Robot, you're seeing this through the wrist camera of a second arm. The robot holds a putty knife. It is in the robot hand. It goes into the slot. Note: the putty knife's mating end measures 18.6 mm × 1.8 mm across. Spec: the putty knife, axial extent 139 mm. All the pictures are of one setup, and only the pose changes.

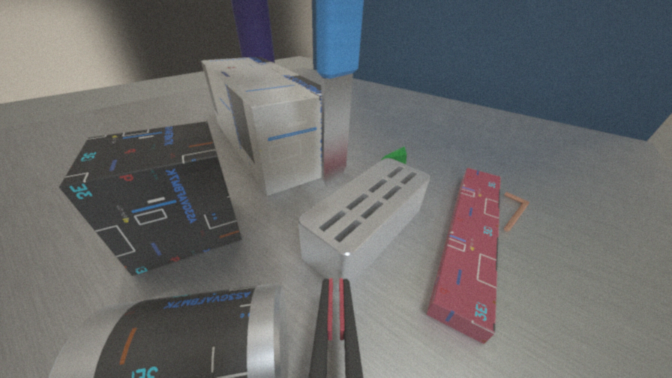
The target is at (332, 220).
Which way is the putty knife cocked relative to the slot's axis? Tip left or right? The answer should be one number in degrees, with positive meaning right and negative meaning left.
0
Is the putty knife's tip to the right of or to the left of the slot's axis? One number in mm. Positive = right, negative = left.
0
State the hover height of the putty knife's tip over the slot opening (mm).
29

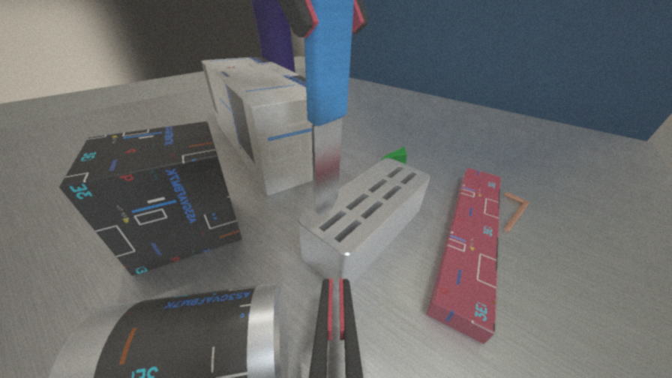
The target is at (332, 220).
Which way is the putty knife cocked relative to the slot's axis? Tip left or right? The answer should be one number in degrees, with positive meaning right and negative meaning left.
0
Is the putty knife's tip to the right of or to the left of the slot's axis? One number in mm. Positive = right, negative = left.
-4
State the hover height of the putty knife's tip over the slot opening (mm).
10

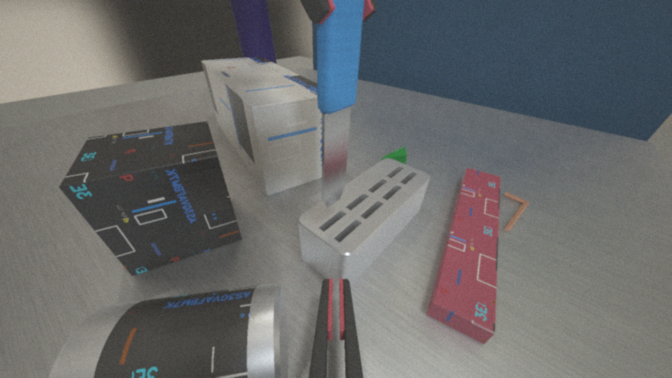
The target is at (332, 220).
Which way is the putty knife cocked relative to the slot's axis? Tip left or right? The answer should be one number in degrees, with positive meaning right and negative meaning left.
0
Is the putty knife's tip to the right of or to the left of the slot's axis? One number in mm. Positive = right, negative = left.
0
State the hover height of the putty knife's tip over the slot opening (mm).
14

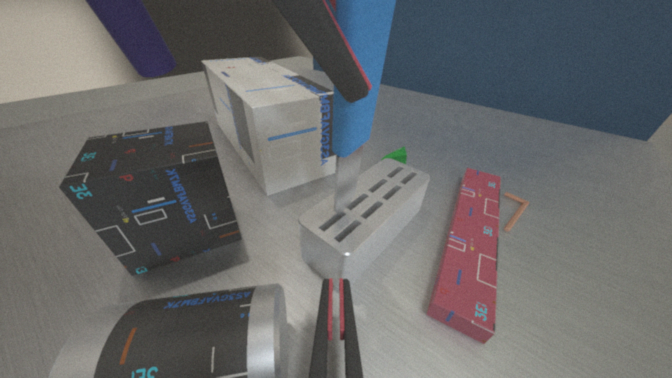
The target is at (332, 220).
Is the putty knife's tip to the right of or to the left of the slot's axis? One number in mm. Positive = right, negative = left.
7
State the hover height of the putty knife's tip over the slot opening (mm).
3

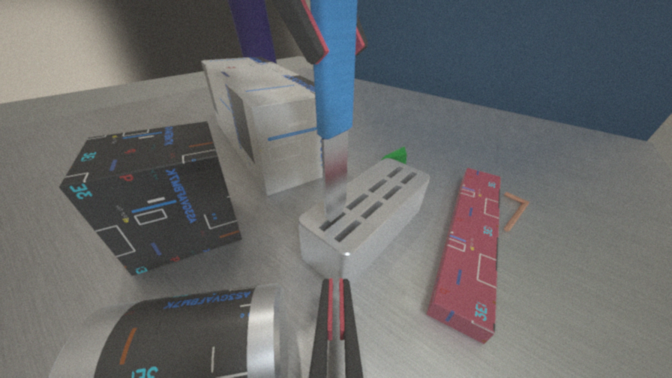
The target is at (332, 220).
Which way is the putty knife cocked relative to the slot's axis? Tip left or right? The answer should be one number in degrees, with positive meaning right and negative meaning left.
2
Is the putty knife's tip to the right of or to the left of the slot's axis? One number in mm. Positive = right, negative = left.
2
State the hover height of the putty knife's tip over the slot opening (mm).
2

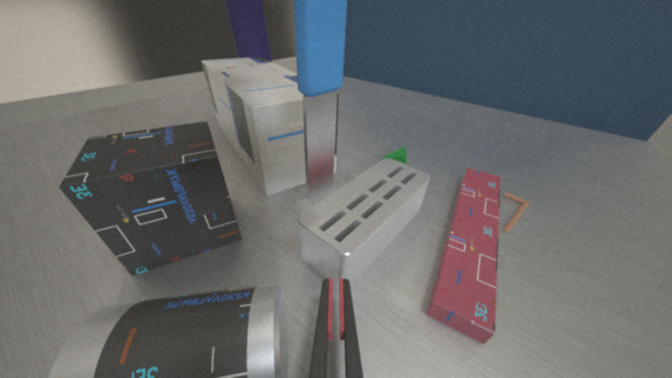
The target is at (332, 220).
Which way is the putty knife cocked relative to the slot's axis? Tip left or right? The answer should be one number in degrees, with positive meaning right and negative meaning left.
-1
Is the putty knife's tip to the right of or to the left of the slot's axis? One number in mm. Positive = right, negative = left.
-8
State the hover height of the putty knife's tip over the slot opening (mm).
24

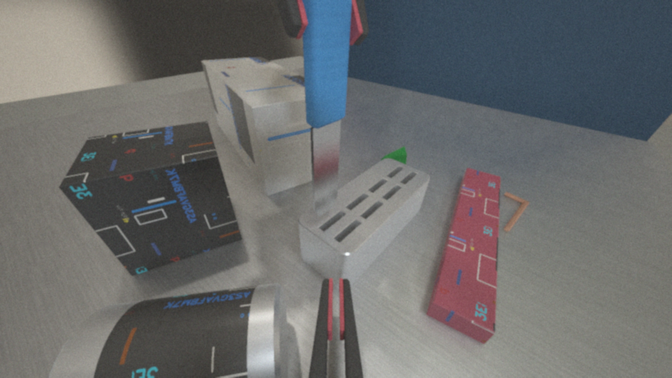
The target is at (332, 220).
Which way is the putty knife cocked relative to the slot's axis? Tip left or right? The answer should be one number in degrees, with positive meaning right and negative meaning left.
0
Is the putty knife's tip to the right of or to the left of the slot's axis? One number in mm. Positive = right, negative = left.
-5
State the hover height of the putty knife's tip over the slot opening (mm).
8

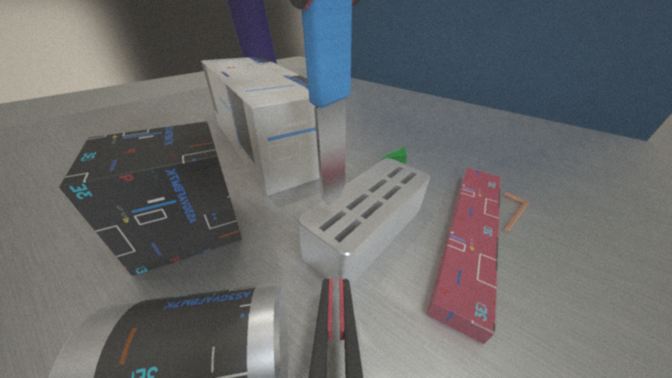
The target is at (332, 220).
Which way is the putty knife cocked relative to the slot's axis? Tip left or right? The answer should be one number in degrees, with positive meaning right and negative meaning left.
3
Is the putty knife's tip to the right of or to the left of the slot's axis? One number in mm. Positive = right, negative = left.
0
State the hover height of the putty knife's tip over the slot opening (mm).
19
